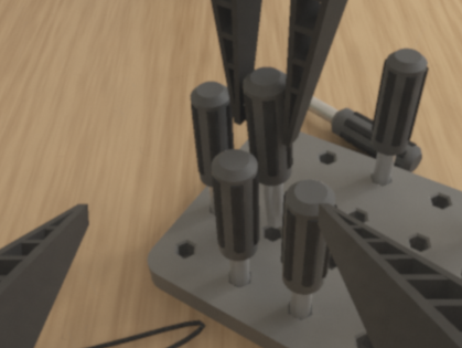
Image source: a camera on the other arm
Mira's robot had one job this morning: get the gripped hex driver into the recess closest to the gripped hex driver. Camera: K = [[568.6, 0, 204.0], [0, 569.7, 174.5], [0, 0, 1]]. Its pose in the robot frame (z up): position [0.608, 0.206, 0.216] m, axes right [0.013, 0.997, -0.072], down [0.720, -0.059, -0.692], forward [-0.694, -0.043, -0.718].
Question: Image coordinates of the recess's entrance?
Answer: (272, 232)
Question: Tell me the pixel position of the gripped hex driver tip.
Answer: (275, 221)
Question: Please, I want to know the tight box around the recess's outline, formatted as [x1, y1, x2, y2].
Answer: [263, 225, 281, 240]
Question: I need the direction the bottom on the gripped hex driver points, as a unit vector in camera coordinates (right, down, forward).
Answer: [0.13, 0.67, 0.73]
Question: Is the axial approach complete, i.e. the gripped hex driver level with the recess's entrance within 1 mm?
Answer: No
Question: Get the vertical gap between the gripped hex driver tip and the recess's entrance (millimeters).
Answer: 9.5 mm
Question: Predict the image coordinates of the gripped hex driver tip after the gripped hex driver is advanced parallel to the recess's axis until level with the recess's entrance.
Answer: (275, 233)
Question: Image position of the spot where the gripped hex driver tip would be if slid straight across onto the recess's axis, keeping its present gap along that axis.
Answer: (272, 220)
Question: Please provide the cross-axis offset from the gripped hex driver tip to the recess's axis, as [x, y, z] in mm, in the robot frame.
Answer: [-0.7, -1.4, 0.0]
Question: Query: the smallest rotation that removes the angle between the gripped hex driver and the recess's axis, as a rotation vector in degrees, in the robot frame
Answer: [-4, -1, 0]
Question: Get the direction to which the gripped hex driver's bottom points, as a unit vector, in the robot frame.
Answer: [-0.02, 0.06, -1.00]
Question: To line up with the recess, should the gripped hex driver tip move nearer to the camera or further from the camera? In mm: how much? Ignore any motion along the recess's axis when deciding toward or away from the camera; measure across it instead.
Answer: Further, 0.5 mm
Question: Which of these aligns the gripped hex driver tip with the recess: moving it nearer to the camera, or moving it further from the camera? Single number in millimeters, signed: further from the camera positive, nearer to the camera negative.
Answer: 0.5
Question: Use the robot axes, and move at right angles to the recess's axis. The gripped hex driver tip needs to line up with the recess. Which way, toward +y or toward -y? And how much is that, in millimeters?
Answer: -y, 1.4 mm
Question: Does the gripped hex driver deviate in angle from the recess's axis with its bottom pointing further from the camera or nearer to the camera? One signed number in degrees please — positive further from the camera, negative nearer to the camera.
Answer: 1
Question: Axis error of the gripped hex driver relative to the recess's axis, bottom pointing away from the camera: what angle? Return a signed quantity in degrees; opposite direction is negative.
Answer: 1
